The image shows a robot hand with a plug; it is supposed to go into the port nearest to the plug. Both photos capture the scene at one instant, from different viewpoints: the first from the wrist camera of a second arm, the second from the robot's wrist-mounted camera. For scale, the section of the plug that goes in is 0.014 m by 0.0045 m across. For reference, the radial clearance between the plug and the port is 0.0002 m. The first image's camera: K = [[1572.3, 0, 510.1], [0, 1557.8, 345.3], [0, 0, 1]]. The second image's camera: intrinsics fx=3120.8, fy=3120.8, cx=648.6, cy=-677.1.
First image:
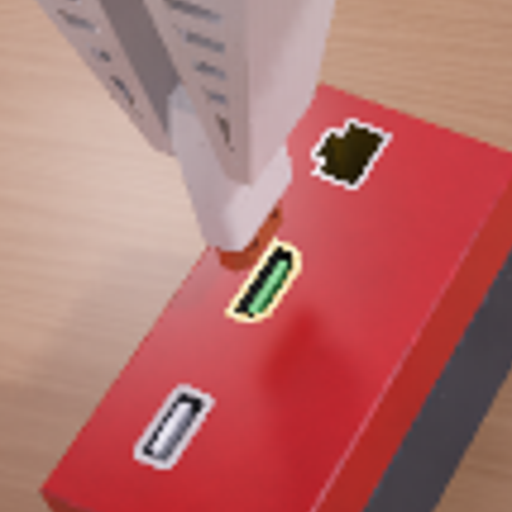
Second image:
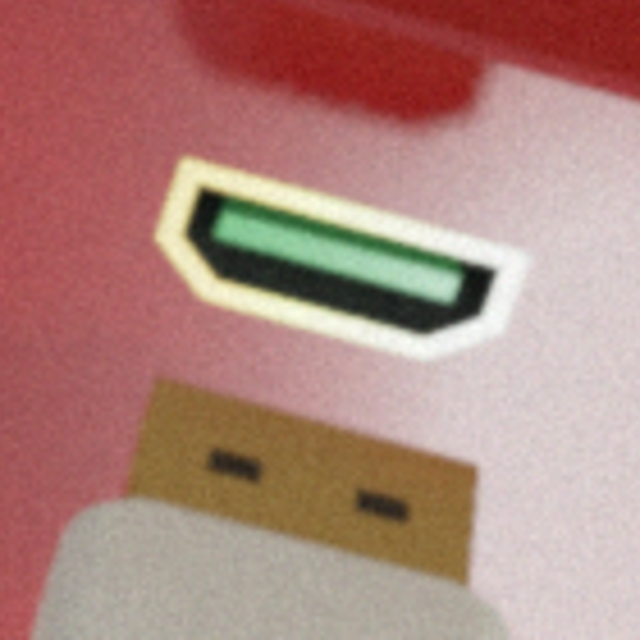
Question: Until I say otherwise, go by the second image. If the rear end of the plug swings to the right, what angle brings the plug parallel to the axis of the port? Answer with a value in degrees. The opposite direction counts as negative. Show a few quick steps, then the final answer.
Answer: Leading end at (305, 458)
10 mm back along its center line: (276, 632)
If it were straight, that would be at (277, 632)
The difference has a component of 1.1 px to the left
At about 25.86 px/mm, that's 1.1 / 25.86 = 0.0 mm
Its rear end leans asin(0.0 / 10) = 0° that way
So: 0
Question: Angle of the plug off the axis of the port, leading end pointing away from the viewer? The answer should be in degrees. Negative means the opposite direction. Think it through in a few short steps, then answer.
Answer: If it were straight, the plug would be seen about 40° from end-on
It's seen about 40° from end-on
Its rear end leans 40 - 40 = 0°
So: 0
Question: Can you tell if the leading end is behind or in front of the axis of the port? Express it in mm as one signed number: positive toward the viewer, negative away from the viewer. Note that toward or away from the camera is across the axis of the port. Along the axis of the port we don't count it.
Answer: 0.0
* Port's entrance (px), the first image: (267, 283)
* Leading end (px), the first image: (256, 239)
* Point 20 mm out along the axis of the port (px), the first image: (249, 213)
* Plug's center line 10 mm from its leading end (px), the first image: (246, 202)
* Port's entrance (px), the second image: (336, 267)
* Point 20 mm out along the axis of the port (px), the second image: (286, 579)
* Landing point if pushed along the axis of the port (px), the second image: (335, 267)
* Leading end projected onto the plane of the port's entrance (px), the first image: (267, 283)
